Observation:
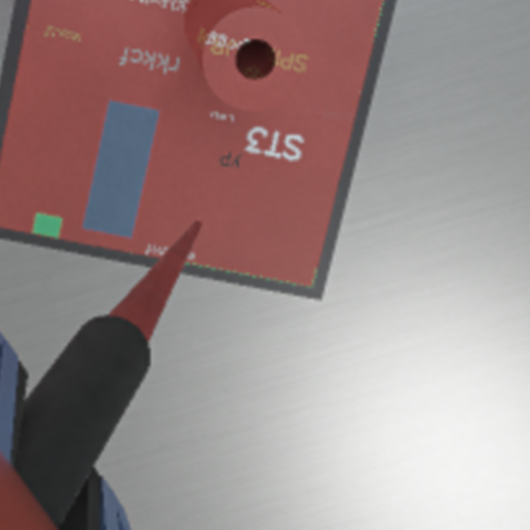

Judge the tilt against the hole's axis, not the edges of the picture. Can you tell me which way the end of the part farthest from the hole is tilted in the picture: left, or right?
Left
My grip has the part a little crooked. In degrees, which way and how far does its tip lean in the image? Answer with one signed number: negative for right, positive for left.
-15.4°
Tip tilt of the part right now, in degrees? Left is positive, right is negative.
-15.4°
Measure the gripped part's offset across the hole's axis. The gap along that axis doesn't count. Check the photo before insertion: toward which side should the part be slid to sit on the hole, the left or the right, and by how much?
The right, 11 mm
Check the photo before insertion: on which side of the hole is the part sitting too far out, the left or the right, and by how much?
The left, 11 mm
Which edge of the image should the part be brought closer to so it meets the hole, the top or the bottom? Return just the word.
top
